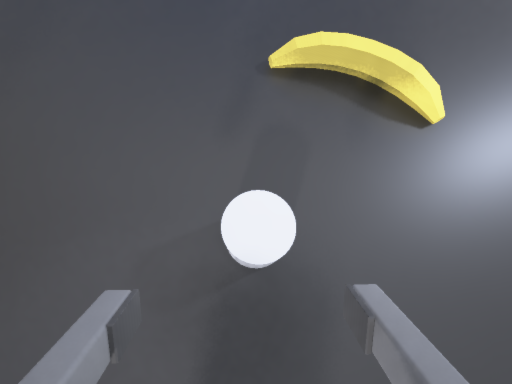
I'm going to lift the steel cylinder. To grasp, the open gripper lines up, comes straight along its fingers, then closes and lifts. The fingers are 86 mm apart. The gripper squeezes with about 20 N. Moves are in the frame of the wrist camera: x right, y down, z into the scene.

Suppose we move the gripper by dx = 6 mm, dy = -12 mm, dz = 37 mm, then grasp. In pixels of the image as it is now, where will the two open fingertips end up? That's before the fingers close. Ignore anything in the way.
[181, 254] and [332, 251]

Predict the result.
It slips out as the fingers close.

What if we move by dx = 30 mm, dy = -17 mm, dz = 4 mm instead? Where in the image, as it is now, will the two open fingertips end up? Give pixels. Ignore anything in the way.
[214, 261] and [408, 257]

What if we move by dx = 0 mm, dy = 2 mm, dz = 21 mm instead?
[159, 290] and [329, 286]

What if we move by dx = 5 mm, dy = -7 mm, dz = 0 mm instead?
[153, 288] and [355, 283]

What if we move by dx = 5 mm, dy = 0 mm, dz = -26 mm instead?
[119, 340] and [385, 332]
